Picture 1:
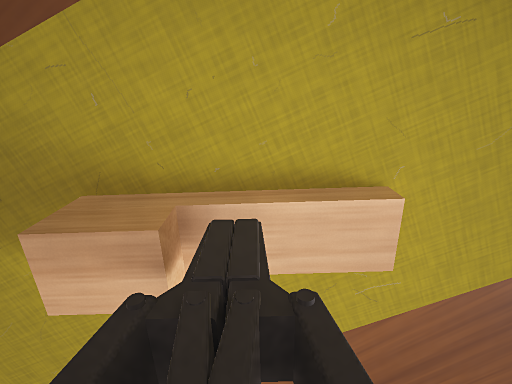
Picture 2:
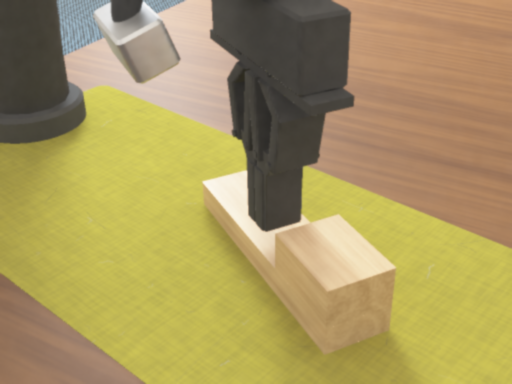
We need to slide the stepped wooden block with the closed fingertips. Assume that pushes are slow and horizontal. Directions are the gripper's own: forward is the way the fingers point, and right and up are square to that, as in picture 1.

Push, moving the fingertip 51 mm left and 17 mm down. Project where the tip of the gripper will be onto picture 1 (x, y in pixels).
[125, 281]

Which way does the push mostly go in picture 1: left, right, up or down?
left

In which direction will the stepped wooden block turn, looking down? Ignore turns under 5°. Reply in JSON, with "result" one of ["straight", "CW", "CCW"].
{"result": "straight"}
